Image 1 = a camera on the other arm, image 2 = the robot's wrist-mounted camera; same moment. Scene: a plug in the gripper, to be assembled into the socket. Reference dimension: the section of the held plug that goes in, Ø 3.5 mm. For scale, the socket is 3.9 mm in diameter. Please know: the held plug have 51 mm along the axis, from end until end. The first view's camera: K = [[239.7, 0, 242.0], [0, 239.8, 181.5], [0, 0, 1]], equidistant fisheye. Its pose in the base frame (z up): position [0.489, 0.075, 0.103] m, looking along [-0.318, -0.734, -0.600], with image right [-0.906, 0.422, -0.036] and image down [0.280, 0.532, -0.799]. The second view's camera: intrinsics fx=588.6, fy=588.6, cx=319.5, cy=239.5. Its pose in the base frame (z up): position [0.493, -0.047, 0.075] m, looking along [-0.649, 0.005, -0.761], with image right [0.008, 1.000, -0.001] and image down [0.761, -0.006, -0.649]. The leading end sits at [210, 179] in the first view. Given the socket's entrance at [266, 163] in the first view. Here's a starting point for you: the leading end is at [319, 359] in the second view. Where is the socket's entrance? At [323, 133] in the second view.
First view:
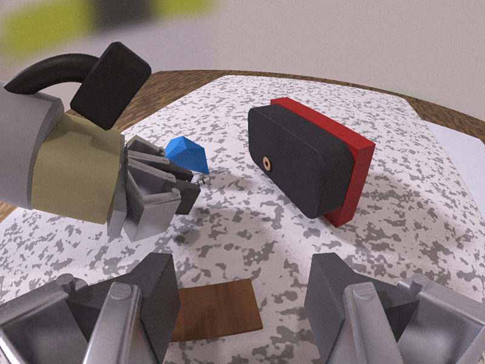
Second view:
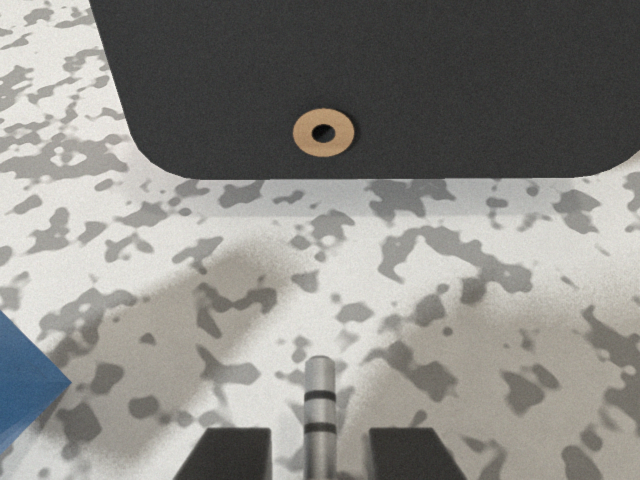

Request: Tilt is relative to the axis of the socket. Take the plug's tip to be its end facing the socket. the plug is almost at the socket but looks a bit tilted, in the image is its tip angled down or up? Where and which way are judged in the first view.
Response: its tip is angled up.

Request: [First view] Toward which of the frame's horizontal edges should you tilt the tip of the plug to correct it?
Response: Toward the bottom edge

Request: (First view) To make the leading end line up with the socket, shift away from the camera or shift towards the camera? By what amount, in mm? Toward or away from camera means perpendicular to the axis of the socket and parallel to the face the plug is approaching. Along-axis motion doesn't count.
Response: towards, 1 mm

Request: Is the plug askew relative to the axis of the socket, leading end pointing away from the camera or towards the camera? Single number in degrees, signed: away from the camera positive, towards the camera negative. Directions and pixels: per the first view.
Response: -5

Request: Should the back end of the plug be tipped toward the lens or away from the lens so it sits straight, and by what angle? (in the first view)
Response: Toward the lens, 5°
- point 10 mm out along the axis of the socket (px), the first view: [253, 167]
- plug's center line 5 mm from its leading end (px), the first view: [203, 182]
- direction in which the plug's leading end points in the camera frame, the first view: [0.90, -0.38, 0.23]
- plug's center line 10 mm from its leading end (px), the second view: [320, 448]
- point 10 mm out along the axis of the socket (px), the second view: [324, 176]
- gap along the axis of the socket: 41 mm
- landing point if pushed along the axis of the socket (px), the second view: [318, 132]
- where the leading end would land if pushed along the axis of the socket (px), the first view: [266, 162]

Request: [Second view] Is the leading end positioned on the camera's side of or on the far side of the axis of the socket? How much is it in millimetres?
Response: 0 mm

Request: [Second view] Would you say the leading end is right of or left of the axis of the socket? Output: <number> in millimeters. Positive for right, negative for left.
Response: -1

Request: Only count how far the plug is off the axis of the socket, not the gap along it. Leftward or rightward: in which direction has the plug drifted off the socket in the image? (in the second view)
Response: Leftward
